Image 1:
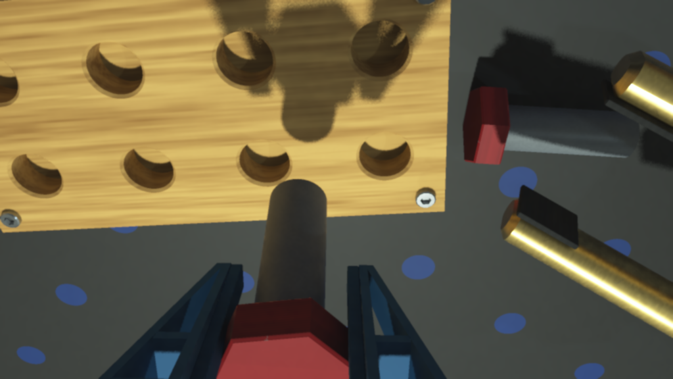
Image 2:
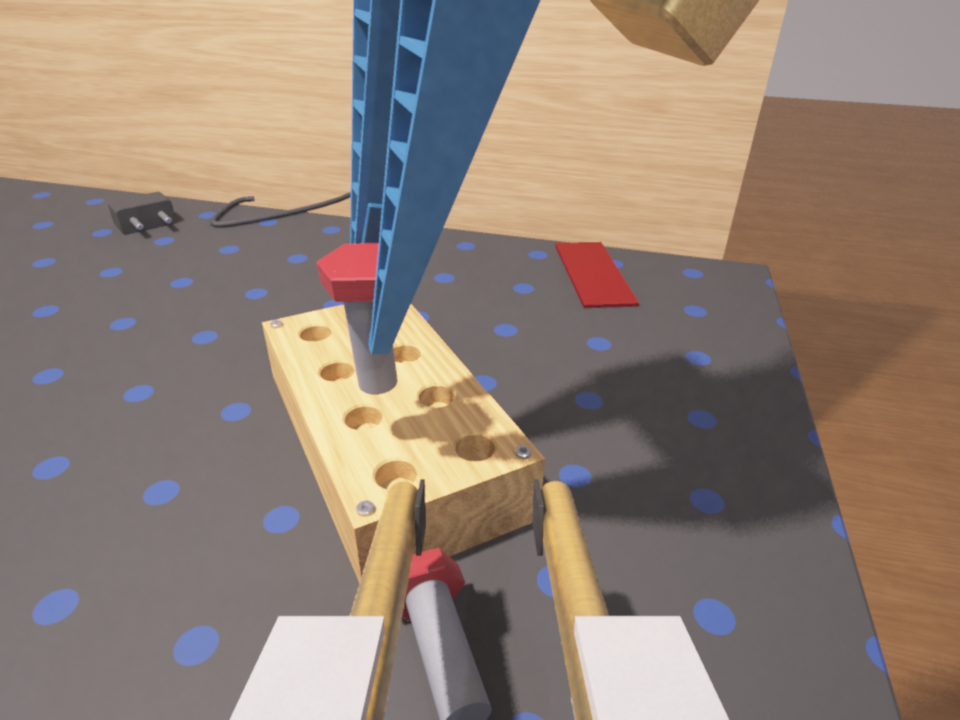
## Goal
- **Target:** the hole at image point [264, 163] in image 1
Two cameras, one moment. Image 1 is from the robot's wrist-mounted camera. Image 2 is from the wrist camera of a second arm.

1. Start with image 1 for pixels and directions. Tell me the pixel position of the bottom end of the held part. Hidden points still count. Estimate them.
(298, 201)

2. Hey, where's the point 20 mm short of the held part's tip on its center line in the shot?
(293, 263)

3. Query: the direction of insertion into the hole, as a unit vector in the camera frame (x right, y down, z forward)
[0.04, -0.58, 0.82]

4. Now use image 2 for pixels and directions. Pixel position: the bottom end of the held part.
(378, 382)

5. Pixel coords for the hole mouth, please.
(363, 416)

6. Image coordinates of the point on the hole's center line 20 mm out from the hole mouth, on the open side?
(358, 372)

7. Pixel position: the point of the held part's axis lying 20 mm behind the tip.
(370, 333)

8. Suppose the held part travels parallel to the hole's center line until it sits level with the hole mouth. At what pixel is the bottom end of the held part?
(382, 433)

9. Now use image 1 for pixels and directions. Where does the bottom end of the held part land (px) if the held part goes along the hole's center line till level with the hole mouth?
(306, 151)

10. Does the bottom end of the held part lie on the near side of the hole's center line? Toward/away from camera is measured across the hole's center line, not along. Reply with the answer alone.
yes

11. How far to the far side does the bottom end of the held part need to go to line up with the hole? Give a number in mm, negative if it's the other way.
+6.8

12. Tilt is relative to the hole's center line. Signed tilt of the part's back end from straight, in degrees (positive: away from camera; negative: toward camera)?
+3°

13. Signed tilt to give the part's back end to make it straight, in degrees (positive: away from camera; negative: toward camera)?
-3°

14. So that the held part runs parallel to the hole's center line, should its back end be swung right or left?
left

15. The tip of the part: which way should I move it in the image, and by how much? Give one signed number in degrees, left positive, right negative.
-3°

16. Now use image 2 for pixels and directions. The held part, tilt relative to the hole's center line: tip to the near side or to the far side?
far side
